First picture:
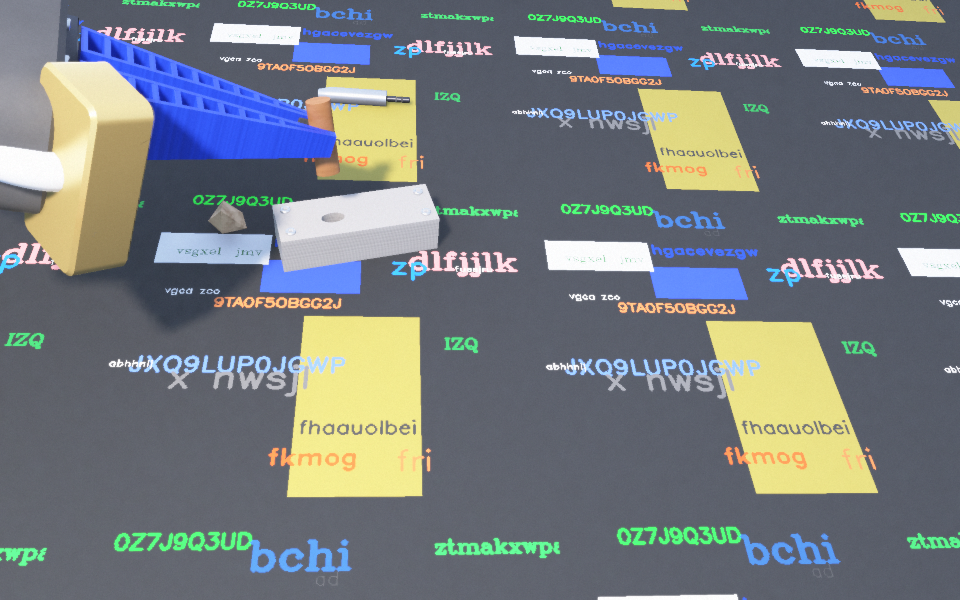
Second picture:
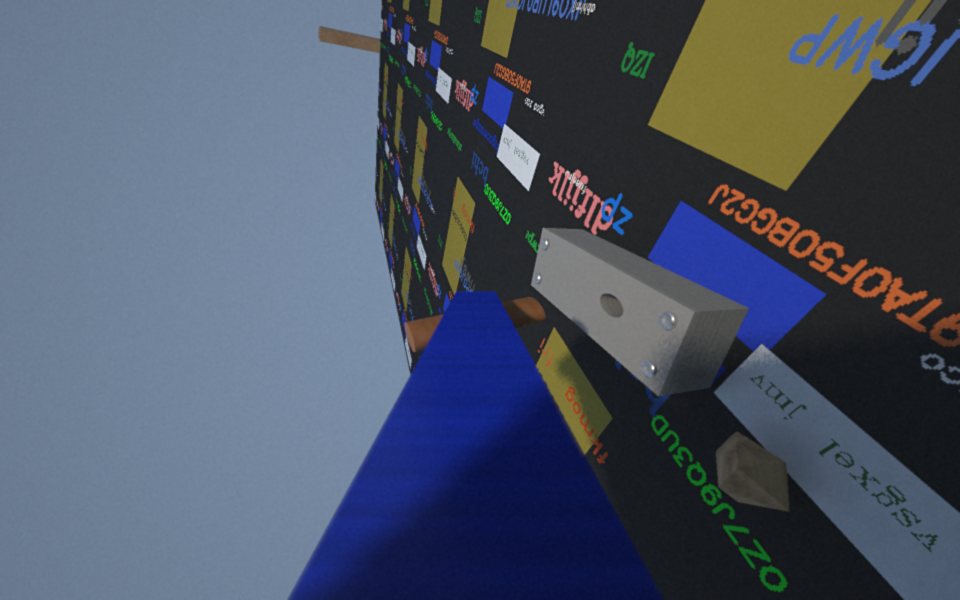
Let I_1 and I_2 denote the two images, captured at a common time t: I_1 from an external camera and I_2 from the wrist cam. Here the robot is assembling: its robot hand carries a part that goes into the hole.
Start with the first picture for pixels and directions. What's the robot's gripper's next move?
Swing the part's tail end 5° to the right and 7° toward the viewer, pivoting on its tip. Shift the part 1.1 mm to the right and 0.8 mm away from the viewer. Then slide it straight in.
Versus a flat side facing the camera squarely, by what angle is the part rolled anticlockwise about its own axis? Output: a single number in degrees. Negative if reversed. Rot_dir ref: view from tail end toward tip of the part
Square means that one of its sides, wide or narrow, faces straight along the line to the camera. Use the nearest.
6
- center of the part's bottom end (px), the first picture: (328, 172)
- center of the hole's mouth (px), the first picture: (333, 217)
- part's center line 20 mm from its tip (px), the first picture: (322, 135)
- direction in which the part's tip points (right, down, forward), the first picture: [0.02, 0.75, 0.66]
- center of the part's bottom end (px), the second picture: (535, 309)
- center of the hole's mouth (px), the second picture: (611, 305)
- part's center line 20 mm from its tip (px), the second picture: (472, 322)
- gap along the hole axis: 29.2 mm
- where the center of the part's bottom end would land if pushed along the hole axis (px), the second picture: (614, 305)
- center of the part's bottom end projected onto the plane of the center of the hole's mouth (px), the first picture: (330, 218)
